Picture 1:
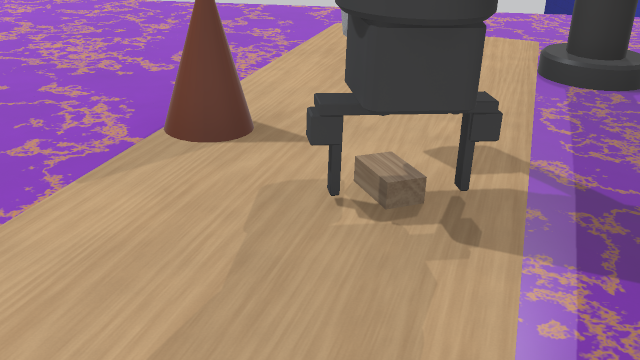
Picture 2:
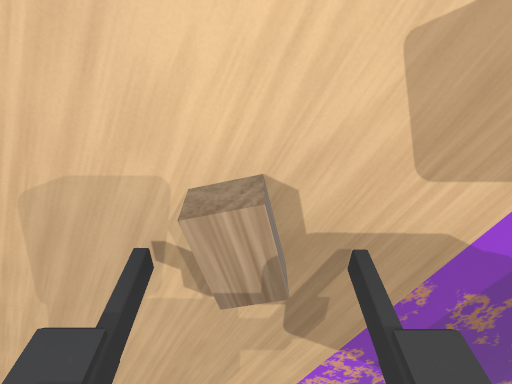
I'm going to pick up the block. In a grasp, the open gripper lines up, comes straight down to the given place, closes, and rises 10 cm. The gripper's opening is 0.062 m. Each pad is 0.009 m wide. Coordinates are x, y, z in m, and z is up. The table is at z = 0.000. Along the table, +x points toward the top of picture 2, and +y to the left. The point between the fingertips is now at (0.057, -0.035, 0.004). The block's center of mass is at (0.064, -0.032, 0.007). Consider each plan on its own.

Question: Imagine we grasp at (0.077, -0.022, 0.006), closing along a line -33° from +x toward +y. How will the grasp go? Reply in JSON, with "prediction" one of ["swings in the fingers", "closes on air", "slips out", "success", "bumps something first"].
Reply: {"prediction": "slips out"}

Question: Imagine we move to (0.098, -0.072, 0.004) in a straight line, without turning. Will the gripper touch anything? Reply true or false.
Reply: true

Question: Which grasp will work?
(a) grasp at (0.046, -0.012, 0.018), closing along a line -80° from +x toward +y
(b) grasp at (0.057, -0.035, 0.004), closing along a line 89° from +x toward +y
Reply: (b)

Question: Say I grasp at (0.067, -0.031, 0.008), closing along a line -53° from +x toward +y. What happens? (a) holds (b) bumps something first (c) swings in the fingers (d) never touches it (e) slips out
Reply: a

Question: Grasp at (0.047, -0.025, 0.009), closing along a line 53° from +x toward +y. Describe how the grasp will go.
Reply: It slips out as the fingers close.

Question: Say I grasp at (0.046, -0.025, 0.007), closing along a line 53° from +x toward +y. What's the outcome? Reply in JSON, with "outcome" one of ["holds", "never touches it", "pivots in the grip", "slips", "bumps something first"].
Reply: {"outcome": "slips"}

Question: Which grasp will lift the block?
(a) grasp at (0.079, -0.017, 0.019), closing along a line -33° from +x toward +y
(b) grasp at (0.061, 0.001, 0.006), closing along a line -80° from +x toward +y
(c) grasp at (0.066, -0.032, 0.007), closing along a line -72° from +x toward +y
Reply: (c)

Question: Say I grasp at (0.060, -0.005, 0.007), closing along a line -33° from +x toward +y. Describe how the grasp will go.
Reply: A finger catches its edge, and pushes it aside.
